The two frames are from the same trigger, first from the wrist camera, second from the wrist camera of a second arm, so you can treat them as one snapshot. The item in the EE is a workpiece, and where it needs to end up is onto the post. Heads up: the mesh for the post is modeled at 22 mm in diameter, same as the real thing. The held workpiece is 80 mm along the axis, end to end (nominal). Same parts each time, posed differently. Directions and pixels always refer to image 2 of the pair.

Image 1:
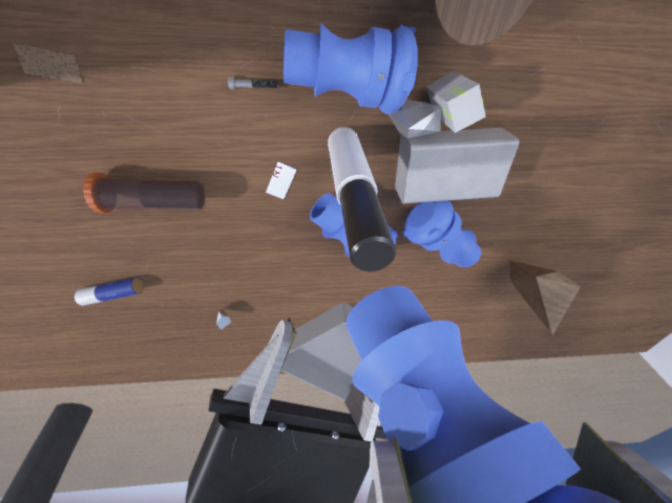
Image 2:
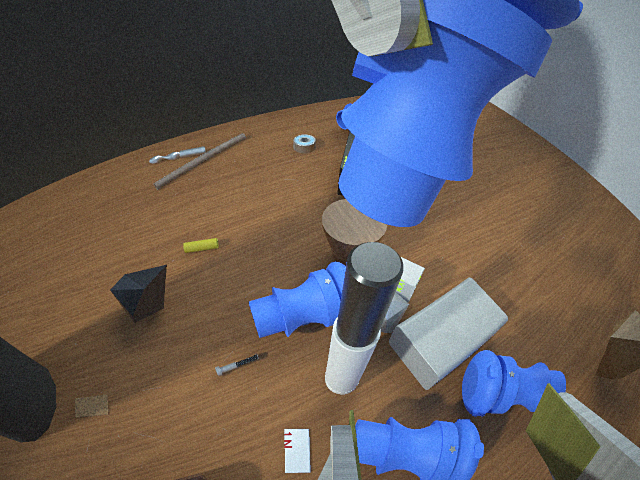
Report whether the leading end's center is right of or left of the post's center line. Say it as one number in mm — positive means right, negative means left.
-3.0
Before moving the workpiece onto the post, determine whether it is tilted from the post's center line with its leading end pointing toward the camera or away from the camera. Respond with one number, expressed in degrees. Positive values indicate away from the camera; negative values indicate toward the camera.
-10.1
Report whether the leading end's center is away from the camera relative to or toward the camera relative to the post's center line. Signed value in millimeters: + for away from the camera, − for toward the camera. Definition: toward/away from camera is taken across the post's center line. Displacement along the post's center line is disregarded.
-1.5
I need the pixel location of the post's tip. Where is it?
(376, 261)
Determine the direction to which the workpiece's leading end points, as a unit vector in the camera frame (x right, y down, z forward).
[-0.27, 0.72, 0.64]

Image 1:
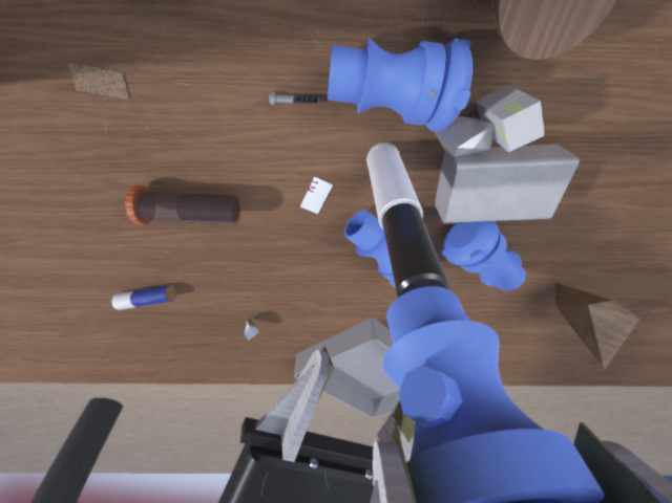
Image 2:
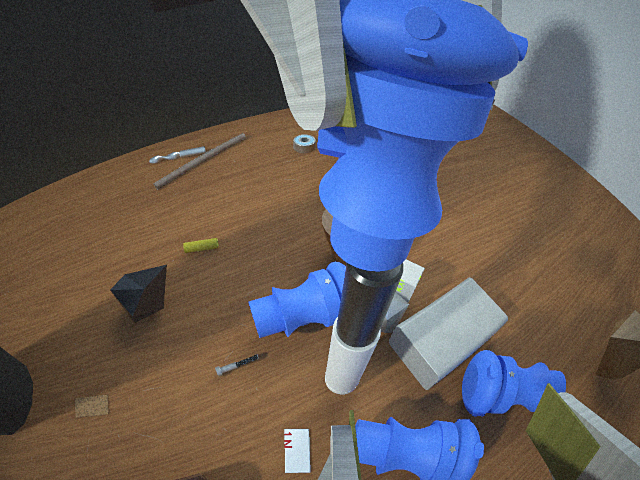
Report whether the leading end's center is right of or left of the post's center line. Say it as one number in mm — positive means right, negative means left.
-3.9
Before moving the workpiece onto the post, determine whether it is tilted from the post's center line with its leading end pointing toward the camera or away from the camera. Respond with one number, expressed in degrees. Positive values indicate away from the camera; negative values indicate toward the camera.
-4.3
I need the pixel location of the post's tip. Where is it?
(376, 261)
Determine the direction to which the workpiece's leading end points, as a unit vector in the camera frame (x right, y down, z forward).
[-0.08, 0.71, 0.70]

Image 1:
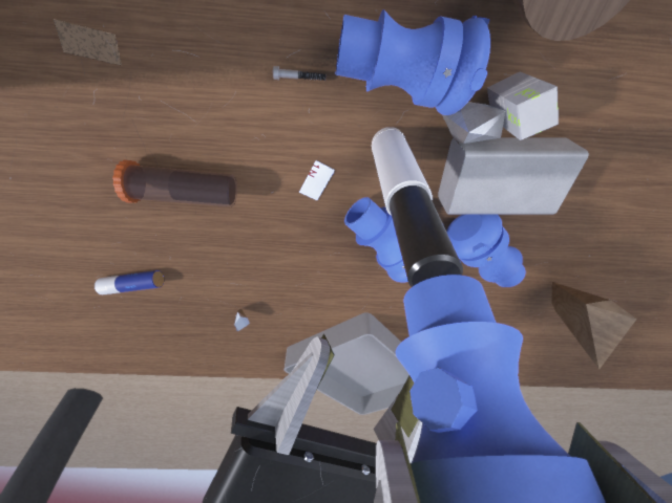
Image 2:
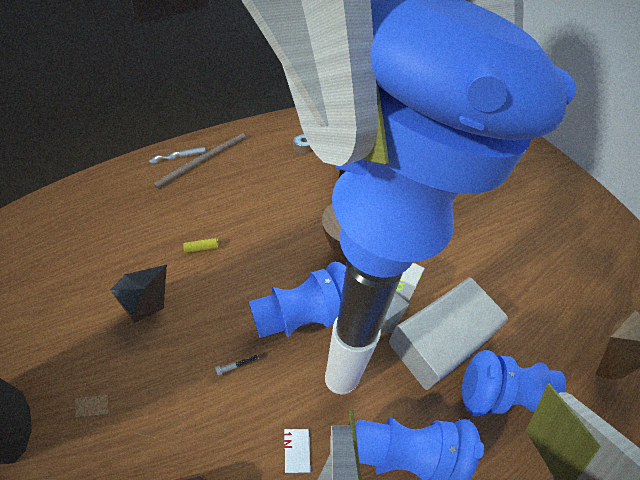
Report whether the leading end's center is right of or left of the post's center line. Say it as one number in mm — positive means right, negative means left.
-0.9
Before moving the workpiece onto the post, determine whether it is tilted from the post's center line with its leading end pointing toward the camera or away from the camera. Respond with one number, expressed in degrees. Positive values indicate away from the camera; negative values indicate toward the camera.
6.3
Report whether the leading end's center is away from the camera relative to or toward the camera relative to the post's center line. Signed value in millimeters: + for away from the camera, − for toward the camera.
0.1
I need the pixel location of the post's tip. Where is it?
(376, 261)
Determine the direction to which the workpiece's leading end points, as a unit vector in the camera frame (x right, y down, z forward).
[-0.11, 0.55, 0.83]

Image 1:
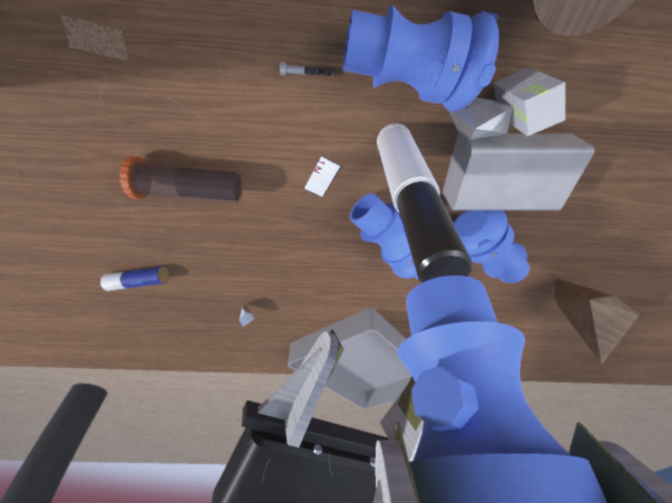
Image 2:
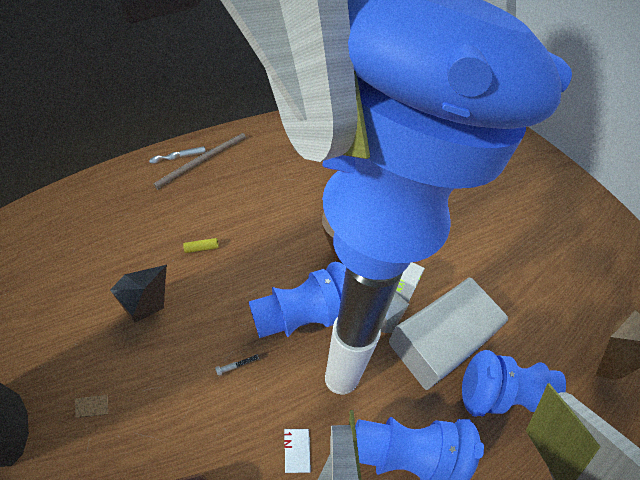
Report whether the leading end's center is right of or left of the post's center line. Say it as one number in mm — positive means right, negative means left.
-2.3
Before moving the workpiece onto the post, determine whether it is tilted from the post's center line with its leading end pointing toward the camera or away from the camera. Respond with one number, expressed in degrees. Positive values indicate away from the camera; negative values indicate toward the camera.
5.9
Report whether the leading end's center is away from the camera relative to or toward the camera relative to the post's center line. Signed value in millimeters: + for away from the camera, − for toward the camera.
-3.0
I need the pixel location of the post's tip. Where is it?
(376, 261)
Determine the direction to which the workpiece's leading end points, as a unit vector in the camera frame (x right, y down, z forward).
[-0.09, 0.56, 0.82]

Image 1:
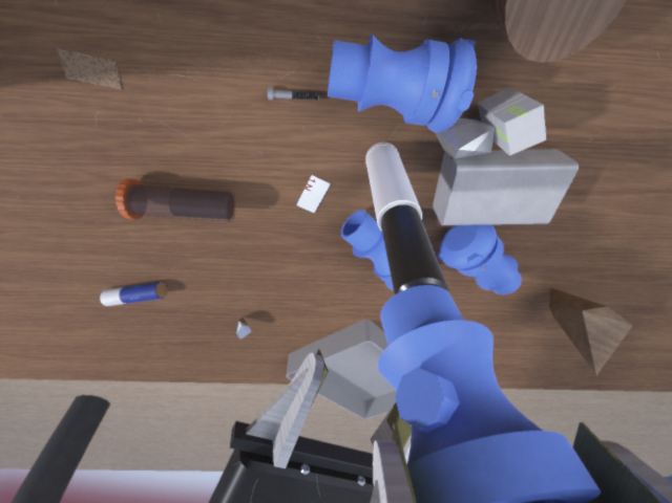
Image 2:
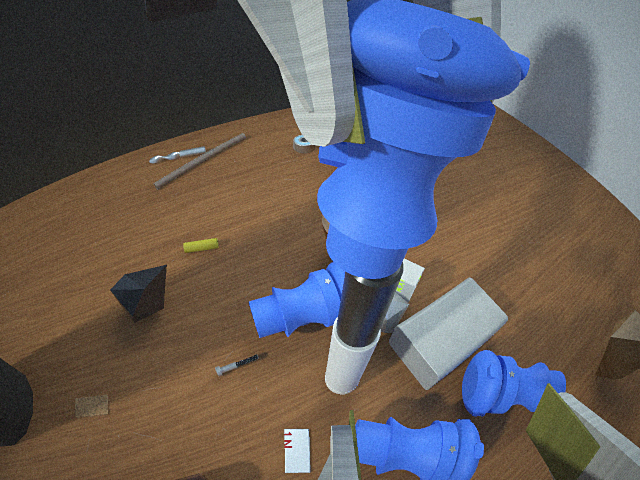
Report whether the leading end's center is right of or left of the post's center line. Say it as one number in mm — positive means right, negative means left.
-5.1
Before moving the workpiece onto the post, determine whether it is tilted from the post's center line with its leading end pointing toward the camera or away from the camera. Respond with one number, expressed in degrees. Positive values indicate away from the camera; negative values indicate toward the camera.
-5.2
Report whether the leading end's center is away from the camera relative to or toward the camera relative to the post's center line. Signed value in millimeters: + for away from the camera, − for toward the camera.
-1.7
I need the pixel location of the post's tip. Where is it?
(376, 261)
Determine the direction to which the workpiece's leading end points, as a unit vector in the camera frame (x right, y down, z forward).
[-0.13, 0.71, 0.69]
